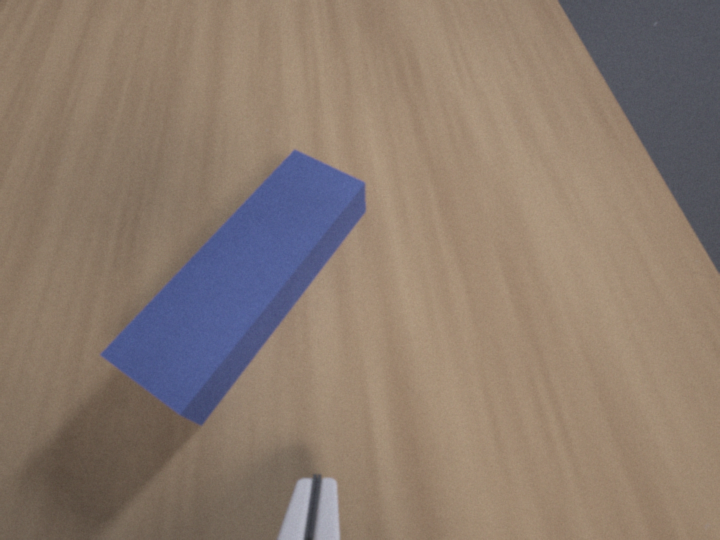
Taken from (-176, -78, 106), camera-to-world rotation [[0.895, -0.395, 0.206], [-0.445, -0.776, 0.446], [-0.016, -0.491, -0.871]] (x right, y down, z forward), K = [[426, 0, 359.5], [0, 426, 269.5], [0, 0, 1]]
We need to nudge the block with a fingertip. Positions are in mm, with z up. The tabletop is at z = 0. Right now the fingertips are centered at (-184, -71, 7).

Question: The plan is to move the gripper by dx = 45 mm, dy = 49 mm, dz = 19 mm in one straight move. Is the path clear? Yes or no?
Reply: Yes
